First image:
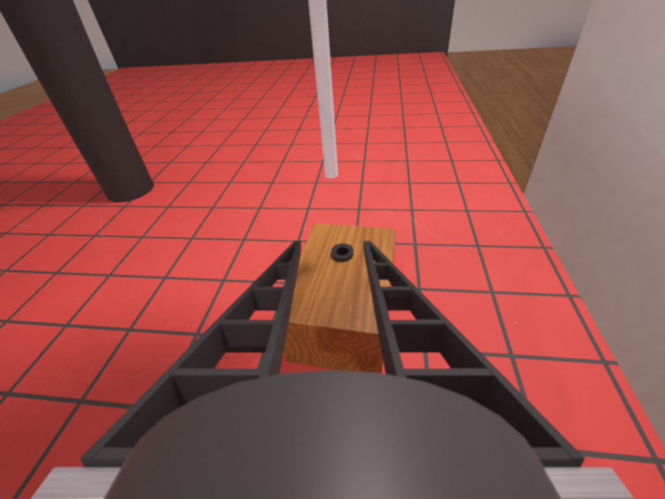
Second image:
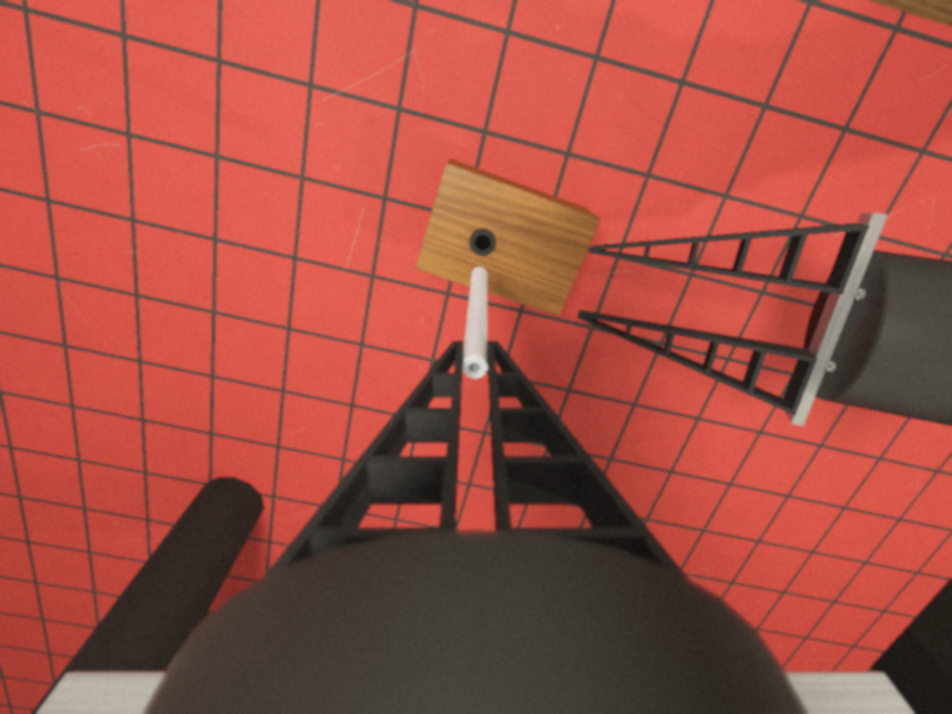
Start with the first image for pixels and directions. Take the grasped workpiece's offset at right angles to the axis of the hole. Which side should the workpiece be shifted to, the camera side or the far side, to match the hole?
The camera side, 1.8 mm.

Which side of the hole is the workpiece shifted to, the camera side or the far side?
The far side, 1.8 mm.

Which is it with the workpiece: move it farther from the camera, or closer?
Move it closer to the camera, 1.8 mm.

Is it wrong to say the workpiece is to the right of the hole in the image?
Yes
